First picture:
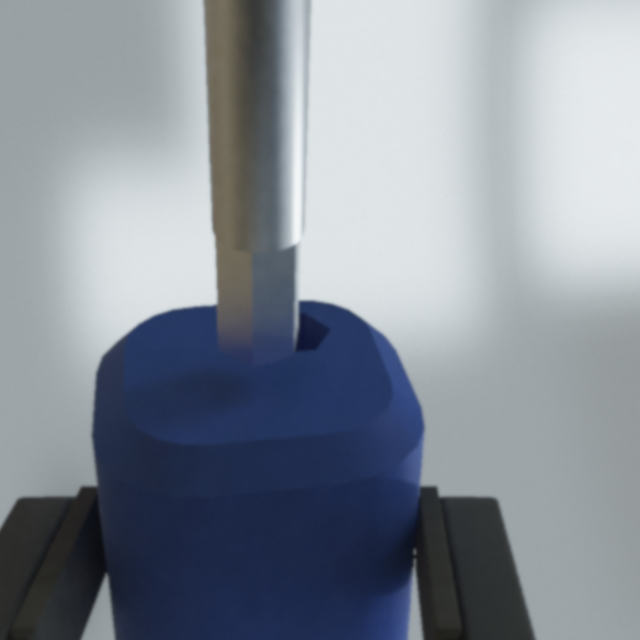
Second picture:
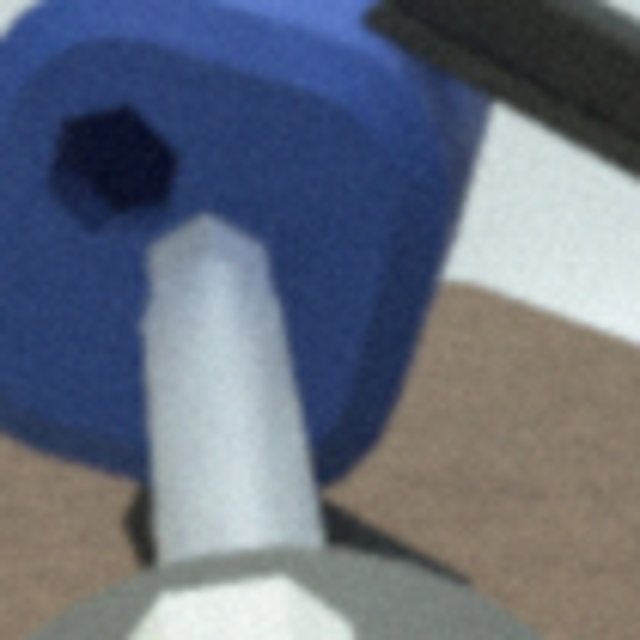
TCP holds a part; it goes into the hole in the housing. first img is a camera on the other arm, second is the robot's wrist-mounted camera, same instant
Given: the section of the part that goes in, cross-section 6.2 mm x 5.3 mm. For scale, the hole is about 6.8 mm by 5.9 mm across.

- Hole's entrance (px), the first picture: (288, 332)
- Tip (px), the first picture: (258, 343)
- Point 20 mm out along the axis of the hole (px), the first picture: (289, 84)
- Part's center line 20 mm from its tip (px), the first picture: (258, 86)
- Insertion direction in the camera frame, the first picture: [-0.03, 0.89, 0.46]
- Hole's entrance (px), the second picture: (112, 171)
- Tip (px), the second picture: (207, 275)
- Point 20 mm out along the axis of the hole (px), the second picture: (47, 245)
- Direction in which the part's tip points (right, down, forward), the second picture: [-0.16, -0.36, 0.92]
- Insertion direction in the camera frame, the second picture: [-0.02, -0.32, 0.95]
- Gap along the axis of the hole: 0.27 cm
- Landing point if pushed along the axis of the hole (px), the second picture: (213, 265)
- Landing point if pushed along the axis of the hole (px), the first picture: (259, 374)
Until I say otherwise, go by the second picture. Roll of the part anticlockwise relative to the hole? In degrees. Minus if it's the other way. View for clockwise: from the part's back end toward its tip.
+16
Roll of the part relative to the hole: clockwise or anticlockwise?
Anticlockwise
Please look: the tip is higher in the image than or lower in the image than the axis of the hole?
Lower
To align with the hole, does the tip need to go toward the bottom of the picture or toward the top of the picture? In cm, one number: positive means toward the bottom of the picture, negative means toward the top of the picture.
-0.45
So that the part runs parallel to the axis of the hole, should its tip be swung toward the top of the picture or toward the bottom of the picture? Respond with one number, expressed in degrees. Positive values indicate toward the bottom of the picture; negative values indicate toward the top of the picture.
+3
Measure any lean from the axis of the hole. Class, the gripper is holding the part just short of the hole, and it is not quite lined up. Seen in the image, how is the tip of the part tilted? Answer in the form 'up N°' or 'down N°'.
up 3°
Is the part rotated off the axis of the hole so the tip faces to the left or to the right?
Left
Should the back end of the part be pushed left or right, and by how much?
Left, 8°
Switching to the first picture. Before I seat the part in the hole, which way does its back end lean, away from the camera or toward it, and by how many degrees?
Toward the camera, by 9 degrees.
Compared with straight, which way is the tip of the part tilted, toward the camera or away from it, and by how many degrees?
Away from the camera, 9°
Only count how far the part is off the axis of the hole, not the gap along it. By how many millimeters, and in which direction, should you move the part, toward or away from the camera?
6.0 mm away from the camera
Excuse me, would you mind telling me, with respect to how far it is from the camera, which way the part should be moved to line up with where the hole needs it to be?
Farther from the camera
